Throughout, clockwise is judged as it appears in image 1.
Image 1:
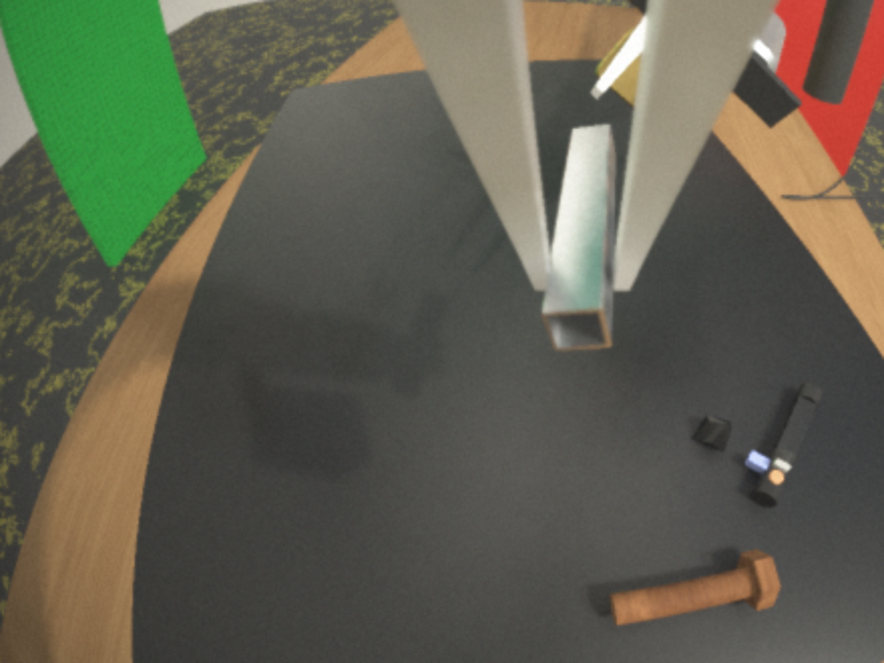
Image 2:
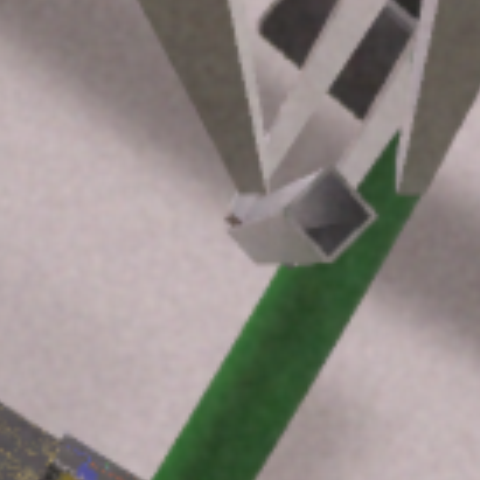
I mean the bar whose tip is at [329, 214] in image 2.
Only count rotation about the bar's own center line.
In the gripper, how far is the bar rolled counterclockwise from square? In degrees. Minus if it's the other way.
11
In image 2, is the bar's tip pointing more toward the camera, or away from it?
toward
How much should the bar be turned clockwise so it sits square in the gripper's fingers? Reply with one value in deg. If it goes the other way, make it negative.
11
